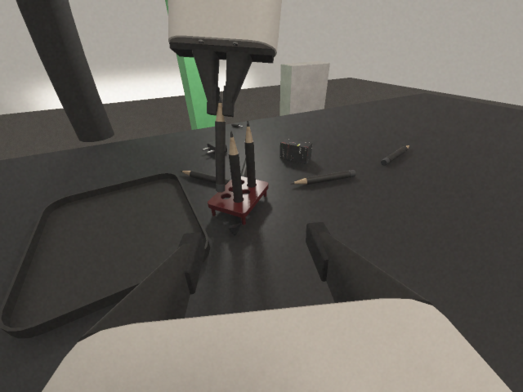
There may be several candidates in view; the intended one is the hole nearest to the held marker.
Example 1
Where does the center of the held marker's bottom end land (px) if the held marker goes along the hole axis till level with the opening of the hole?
[221, 197]
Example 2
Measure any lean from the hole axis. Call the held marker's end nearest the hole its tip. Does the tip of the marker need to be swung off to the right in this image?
Yes.
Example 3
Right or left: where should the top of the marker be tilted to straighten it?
left
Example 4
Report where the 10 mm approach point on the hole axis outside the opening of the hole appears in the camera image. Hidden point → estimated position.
[225, 190]
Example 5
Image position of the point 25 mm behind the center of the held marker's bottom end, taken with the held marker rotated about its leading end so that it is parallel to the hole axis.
[217, 173]
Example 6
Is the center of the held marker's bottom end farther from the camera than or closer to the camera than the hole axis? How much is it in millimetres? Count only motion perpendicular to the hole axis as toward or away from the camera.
Can't tell exactly from this view: probably between 3 mm closer and 8 mm farther. I'd look again from closer, or from another side.
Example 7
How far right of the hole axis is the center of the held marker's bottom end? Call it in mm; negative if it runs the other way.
-6
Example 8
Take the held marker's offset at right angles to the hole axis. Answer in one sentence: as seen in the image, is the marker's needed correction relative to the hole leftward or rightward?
Its needed correction is rightward.
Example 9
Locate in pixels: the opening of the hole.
[225, 196]
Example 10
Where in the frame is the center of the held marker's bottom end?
[220, 190]
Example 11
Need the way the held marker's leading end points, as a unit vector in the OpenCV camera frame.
[-0.07, 0.91, 0.41]
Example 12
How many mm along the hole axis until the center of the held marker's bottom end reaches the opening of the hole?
10 mm
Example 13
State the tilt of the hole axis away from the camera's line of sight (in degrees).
56
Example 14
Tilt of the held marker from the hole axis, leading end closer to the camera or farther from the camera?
closer
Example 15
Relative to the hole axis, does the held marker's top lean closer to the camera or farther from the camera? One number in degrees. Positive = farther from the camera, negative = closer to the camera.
9
